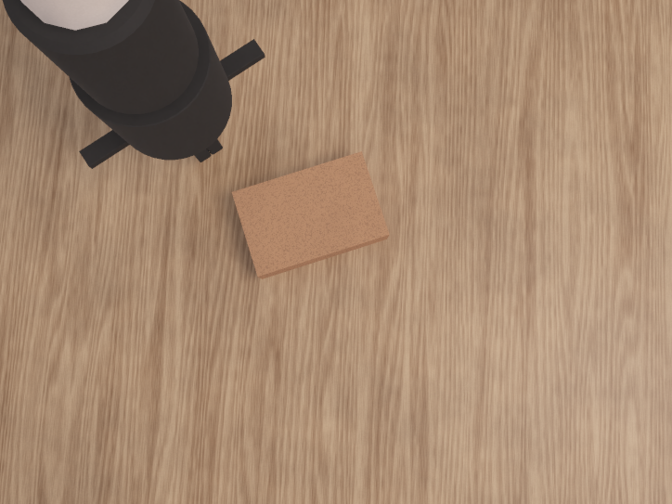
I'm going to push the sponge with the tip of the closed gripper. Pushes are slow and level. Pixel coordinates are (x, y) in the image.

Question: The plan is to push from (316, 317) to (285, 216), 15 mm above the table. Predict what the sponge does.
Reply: It slides, and turns clockwise by about 35° (seen from above).

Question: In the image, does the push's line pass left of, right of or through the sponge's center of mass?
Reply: Left of it

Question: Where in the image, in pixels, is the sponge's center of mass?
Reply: (311, 216)

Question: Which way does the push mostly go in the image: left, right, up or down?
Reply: up
